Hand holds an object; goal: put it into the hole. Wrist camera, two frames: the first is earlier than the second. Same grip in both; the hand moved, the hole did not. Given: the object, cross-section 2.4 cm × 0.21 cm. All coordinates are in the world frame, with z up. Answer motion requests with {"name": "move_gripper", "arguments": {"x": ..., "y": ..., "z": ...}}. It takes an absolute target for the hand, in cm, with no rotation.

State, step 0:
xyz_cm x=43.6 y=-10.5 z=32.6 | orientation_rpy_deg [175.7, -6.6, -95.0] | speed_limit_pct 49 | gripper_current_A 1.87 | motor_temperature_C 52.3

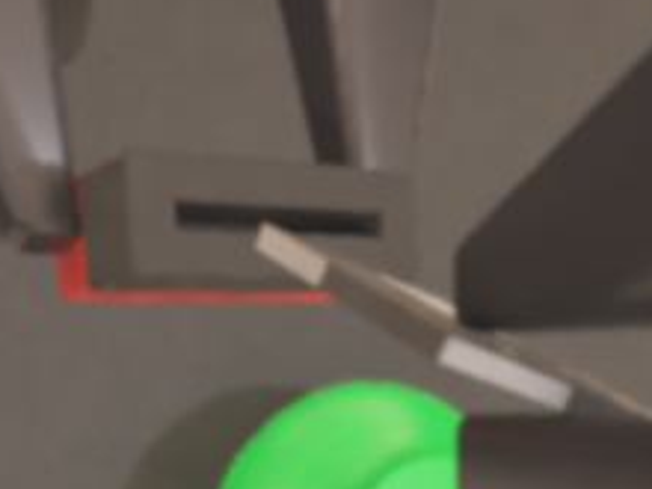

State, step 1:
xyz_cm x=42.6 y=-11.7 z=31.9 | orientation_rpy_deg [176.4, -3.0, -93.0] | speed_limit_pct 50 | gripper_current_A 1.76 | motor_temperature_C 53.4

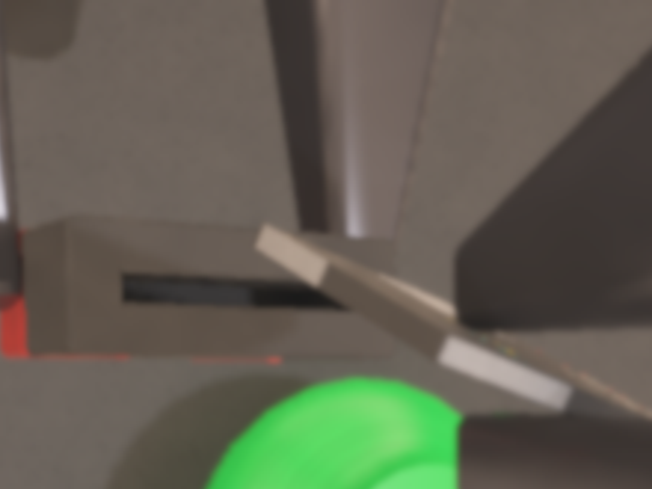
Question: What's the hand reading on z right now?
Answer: 31.9 cm
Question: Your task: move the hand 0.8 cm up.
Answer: {"name": "move_gripper", "arguments": {"x": 42.6, "y": -11.7, "z": 32.7}}
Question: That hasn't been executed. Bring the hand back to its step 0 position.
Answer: {"name": "move_gripper", "arguments": {"x": 43.6, "y": -10.5, "z": 32.6}}
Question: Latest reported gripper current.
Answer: 1.76 A
